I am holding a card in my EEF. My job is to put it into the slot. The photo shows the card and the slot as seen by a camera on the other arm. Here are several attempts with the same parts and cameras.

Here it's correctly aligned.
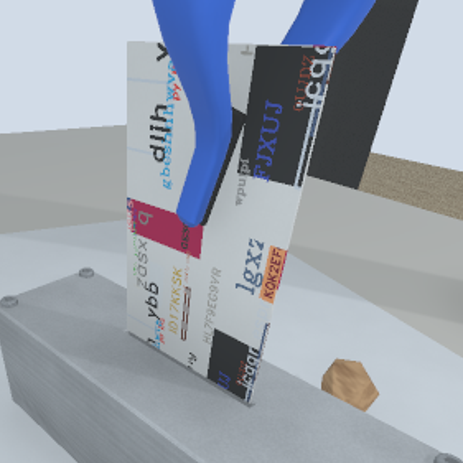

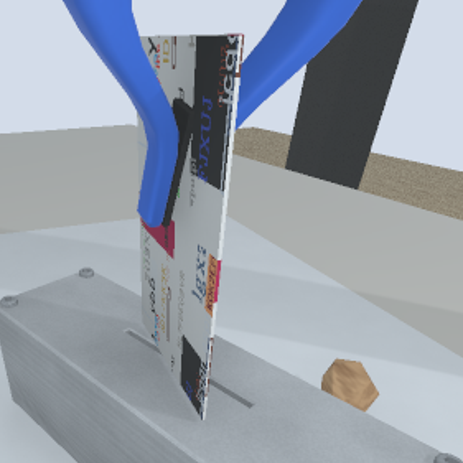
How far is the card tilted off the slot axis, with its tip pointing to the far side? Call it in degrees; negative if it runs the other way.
1
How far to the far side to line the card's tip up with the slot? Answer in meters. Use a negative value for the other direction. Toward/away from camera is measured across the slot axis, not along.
0.0030
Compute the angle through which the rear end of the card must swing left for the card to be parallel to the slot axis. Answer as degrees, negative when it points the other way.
-2
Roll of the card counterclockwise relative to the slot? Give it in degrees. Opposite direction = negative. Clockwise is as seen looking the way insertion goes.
-26

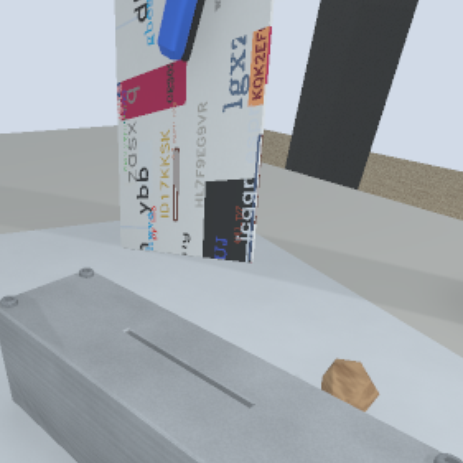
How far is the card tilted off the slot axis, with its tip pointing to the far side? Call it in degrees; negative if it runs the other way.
-17
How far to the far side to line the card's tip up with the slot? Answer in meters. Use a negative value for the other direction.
-0.0050
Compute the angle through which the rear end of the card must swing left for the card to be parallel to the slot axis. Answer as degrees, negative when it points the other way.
-4
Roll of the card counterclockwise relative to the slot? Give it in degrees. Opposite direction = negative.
-5

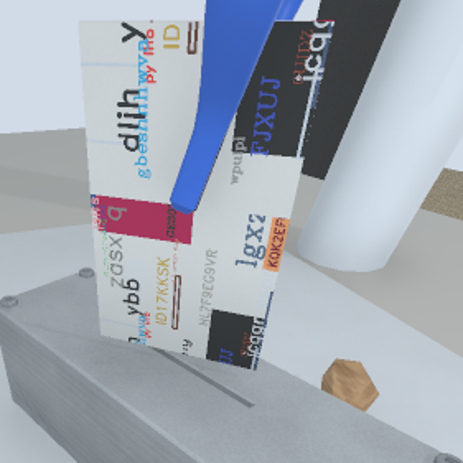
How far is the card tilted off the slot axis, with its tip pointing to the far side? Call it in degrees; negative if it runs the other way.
1
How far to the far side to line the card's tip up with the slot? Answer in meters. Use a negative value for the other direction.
-0.0009
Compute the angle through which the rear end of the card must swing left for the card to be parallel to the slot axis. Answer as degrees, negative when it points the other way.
-1
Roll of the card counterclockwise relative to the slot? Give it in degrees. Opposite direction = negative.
25

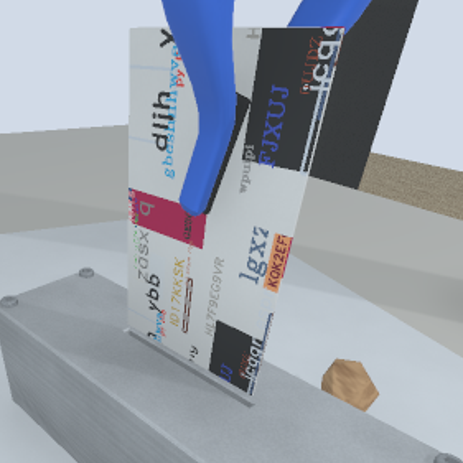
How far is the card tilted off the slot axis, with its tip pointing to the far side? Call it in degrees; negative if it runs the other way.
-1
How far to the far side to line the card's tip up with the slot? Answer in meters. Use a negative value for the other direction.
-0.0002
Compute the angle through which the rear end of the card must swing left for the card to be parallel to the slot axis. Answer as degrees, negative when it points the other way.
0
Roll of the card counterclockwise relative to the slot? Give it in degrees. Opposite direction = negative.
1

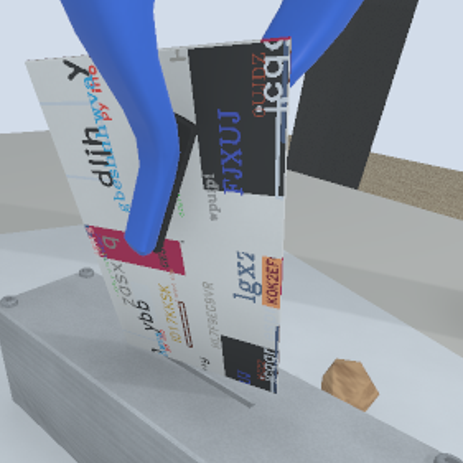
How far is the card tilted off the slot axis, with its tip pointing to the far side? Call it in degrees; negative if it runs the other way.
14
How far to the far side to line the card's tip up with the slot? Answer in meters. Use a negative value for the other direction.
0.0045
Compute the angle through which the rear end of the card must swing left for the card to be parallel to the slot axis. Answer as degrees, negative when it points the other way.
-12
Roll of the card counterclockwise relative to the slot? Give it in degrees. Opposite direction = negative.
12

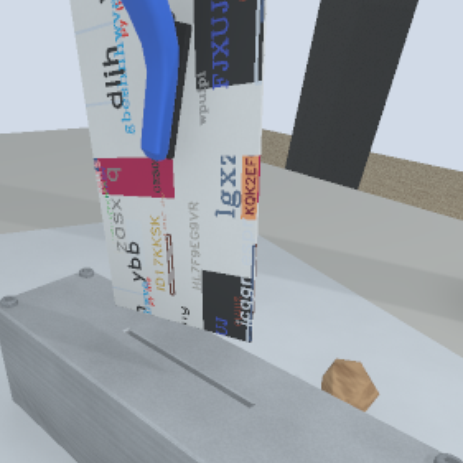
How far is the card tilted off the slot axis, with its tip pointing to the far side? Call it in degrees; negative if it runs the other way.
-5
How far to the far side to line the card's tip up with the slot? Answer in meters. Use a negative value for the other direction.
-0.0026
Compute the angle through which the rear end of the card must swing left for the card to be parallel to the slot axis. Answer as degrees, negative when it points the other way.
-8
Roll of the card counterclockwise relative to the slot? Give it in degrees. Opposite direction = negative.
5

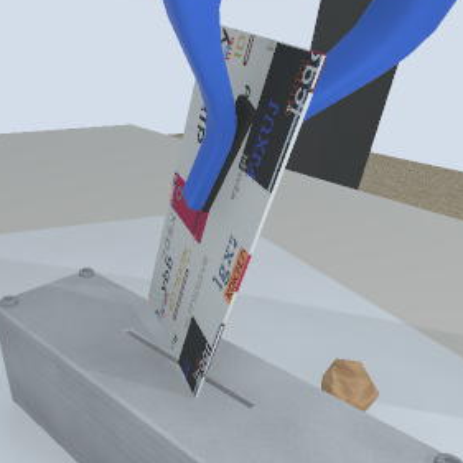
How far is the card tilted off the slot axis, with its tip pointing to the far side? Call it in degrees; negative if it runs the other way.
3
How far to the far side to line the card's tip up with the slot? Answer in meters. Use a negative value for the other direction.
-0.0078
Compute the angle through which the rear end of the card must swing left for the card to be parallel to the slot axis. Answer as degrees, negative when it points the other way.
9
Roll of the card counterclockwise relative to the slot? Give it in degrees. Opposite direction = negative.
-29
